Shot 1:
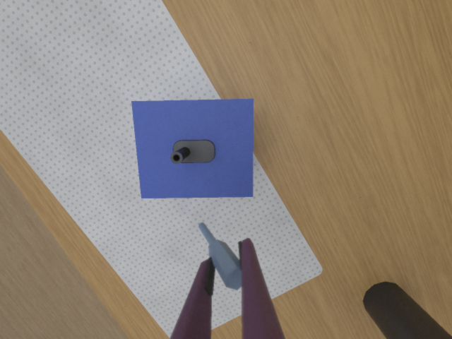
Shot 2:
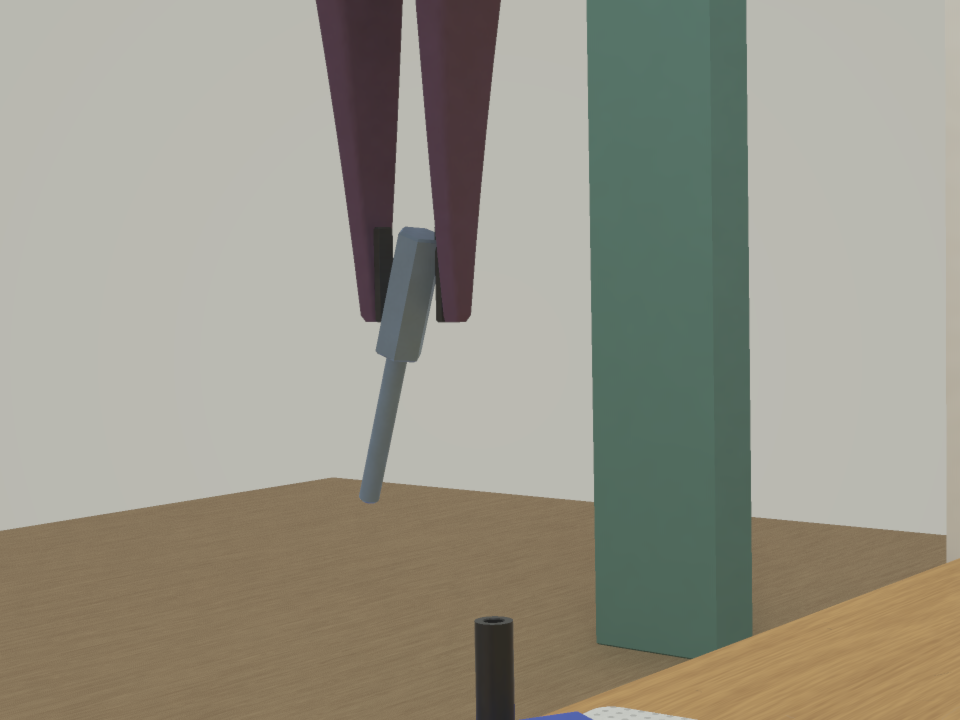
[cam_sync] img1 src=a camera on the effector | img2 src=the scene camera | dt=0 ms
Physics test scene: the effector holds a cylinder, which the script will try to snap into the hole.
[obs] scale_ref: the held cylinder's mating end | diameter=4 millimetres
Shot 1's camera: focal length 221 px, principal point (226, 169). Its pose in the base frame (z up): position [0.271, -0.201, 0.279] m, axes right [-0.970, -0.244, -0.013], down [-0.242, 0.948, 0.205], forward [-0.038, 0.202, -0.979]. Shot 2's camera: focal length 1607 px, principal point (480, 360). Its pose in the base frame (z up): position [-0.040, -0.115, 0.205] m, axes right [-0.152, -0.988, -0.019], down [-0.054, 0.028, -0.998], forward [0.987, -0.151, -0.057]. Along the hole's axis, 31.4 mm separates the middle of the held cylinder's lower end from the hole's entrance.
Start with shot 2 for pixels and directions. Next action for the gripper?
Swing the cylinder's rear end 12 deg to the left and 17 deg away from the viewer, pivoting on its tip. Move the cylinder 25.2 mm to the right and 31.6 mm away from the viewer. Then slide it straight in.
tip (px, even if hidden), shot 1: (201, 225)
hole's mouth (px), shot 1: (176, 157)
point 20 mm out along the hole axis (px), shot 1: (168, 163)
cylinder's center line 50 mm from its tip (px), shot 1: (232, 271)
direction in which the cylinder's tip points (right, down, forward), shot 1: [-0.33, -0.10, 0.94]
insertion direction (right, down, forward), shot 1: [0.01, -0.21, 0.98]
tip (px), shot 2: (368, 500)
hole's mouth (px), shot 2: (493, 620)
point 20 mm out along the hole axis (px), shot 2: (491, 528)
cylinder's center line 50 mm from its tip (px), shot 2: (417, 258)
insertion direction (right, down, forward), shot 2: [0.02, 1.00, 0.06]
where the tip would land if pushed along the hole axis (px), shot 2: (372, 658)
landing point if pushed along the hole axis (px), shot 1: (206, 205)
